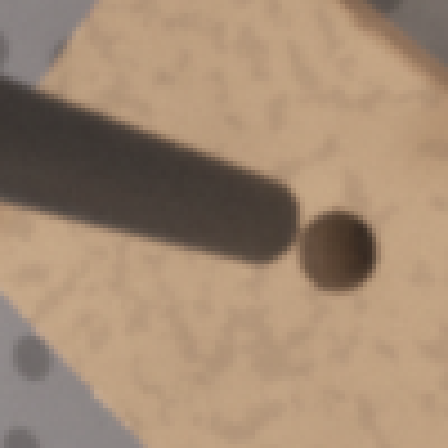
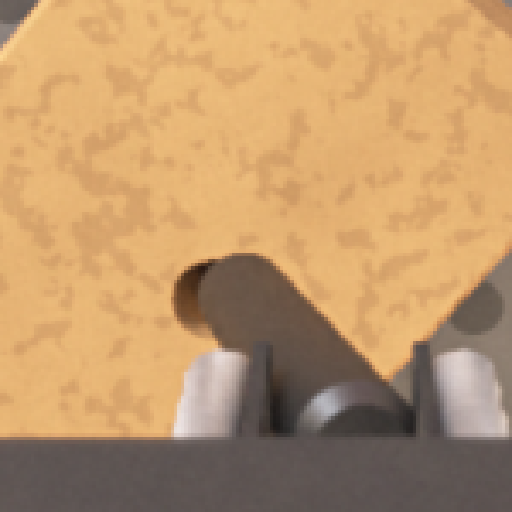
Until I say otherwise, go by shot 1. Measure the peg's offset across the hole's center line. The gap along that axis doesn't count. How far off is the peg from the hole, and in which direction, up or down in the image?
5.1 mm up
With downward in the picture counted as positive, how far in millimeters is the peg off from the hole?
-5.1 mm
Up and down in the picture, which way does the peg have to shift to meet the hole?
Down
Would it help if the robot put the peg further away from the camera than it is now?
No
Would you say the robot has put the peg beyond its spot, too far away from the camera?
Yes
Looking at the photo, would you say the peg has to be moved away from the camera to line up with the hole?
No
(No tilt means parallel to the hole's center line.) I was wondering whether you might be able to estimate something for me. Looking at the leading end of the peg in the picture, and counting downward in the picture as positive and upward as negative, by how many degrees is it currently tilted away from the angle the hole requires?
+14.4°
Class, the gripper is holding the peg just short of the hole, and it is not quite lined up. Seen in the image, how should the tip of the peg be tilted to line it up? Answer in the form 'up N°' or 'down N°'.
up 14.4°
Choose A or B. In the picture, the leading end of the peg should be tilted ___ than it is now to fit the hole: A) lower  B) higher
B
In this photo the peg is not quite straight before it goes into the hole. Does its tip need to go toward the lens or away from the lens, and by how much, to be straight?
Away from the lens, 8.0°
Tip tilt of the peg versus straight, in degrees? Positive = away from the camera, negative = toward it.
-8.0°
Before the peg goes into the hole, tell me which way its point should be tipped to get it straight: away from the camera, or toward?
Away
